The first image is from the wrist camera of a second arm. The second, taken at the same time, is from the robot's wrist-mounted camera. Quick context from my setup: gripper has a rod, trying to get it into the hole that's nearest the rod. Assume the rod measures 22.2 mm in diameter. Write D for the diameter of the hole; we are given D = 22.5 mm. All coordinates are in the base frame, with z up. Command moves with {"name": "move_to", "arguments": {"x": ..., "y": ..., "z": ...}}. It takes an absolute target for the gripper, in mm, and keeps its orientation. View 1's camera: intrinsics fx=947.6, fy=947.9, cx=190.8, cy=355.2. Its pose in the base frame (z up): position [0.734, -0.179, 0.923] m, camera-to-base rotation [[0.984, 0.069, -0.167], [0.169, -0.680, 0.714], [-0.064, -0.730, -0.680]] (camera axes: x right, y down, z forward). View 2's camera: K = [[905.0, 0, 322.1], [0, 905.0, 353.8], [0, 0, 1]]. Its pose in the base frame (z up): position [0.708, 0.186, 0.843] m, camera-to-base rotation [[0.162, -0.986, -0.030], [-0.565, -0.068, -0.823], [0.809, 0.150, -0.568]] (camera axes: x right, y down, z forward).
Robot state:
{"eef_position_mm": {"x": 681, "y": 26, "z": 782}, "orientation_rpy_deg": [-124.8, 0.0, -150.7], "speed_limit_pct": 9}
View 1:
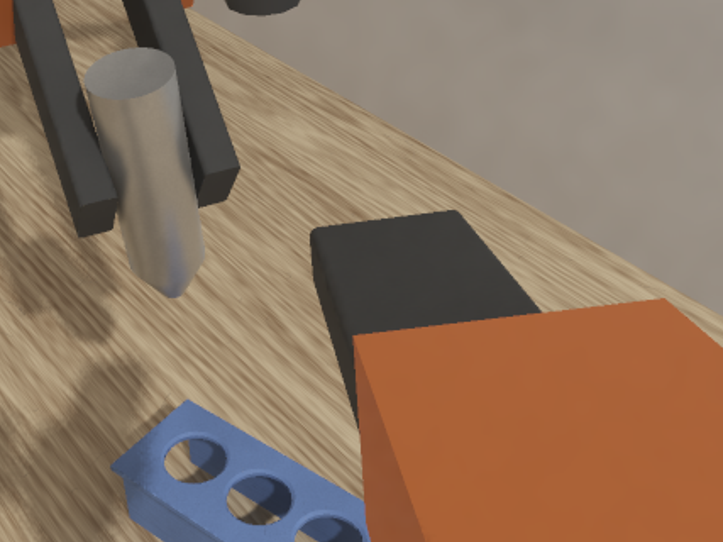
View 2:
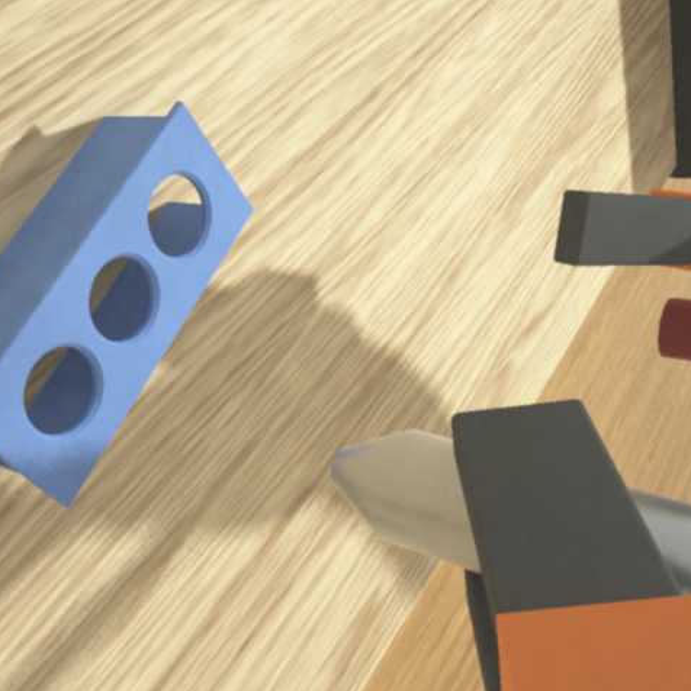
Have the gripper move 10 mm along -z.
{"name": "move_to", "arguments": {"x": 681, "y": 26, "z": 772}}
